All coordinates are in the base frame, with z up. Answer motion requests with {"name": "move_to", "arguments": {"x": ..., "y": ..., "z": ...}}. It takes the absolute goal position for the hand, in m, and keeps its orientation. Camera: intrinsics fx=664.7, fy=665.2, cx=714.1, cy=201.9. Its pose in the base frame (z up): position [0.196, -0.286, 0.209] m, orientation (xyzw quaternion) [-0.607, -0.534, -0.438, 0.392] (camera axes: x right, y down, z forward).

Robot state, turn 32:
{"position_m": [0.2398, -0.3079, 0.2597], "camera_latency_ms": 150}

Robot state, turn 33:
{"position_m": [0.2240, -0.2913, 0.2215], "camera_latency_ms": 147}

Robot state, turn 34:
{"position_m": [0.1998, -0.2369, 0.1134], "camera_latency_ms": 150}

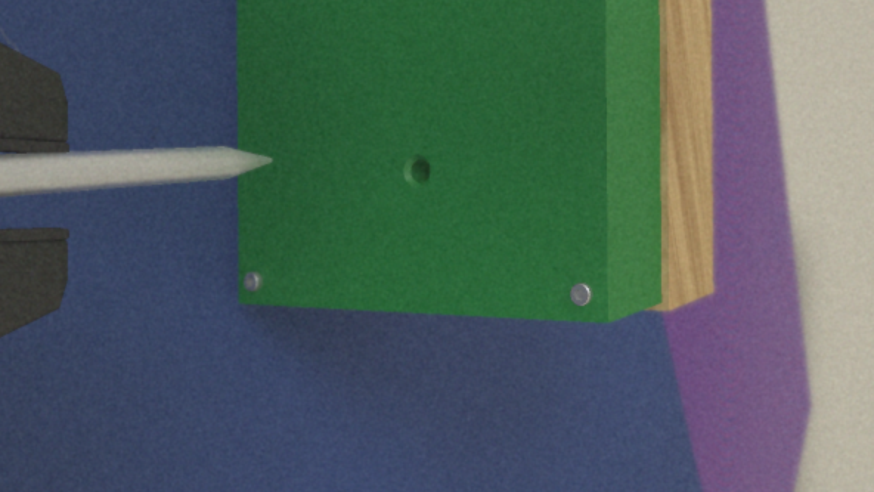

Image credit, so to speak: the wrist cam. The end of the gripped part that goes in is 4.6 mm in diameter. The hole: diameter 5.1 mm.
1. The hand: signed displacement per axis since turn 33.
[-0.0242, 0.0544, -0.1081]
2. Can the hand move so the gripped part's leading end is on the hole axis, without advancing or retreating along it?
{"name": "move_to", "arguments": {"x": 0.1992, "y": -0.2368, "z": 0.1019}}
